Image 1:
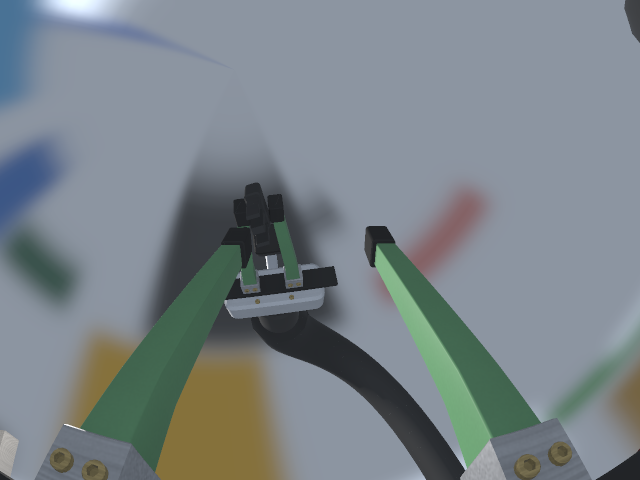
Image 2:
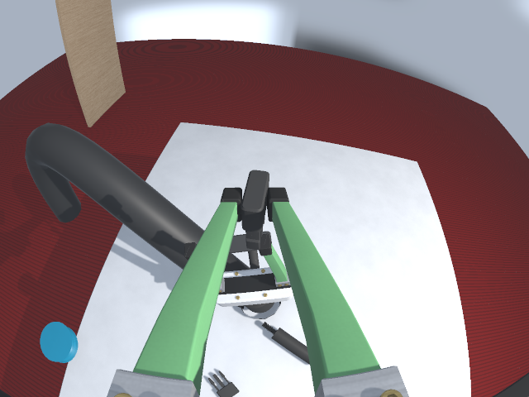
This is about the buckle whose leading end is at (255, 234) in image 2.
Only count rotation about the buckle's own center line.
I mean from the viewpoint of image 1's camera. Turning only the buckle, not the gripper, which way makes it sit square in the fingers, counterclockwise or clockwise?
Clockwise
